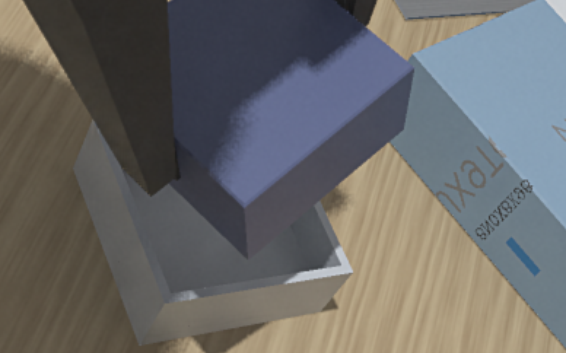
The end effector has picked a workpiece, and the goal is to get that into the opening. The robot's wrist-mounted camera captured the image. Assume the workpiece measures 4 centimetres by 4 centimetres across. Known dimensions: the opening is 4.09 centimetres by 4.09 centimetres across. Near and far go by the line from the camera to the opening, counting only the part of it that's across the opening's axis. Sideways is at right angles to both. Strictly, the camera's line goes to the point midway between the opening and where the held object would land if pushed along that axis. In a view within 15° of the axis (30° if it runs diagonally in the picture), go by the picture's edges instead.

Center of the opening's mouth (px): (225, 196)
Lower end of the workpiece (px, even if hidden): (254, 127)
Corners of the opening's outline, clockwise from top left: (104, 126), (271, 114), (341, 265), (170, 293)
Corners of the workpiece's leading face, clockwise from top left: (109, 123), (260, 9), (400, 130), (248, 258)
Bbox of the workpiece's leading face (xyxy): [109, 9, 400, 258]
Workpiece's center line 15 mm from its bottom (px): (252, 81)
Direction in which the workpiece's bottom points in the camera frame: [0.00, 0.40, 0.92]
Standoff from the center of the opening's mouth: 26.5 mm
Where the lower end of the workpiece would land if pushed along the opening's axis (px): (208, 206)
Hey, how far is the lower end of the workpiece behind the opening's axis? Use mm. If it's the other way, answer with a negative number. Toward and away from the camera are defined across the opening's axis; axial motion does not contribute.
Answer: -4.7
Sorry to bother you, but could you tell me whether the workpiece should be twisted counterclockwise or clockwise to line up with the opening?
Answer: Clockwise
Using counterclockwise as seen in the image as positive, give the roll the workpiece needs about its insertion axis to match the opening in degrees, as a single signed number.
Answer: -21
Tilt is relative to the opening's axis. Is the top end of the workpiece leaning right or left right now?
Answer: Left
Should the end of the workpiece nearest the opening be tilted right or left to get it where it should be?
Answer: left
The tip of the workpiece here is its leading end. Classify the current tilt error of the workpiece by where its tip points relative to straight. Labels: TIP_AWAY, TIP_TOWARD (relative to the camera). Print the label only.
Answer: TIP_AWAY
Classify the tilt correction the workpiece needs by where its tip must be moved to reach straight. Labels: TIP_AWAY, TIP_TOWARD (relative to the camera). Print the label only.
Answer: TIP_TOWARD
